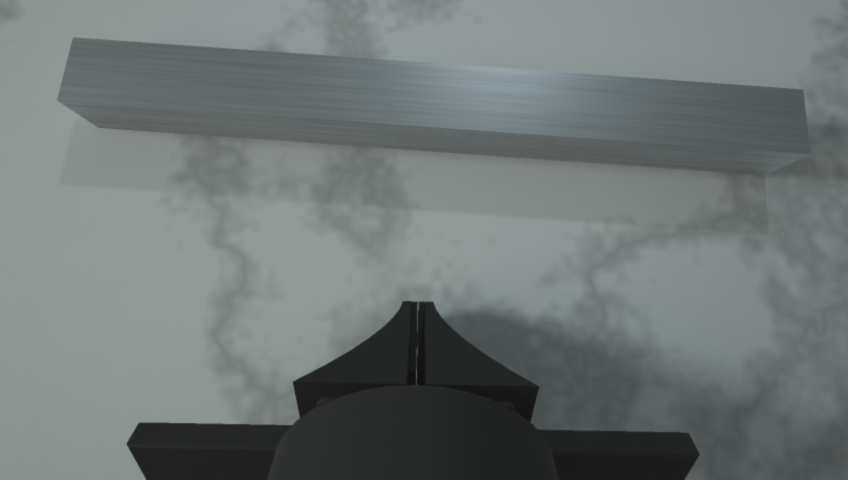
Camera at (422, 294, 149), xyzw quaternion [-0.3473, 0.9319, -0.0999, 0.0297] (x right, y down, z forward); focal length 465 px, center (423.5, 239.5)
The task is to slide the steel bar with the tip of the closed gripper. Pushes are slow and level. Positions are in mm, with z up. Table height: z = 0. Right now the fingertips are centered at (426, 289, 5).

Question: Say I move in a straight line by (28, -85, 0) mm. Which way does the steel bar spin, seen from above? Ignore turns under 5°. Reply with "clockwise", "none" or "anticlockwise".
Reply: anticlockwise

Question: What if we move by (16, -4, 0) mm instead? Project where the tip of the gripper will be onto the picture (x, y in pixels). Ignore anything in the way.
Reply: (387, 274)

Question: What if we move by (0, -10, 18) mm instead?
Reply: (441, 285)
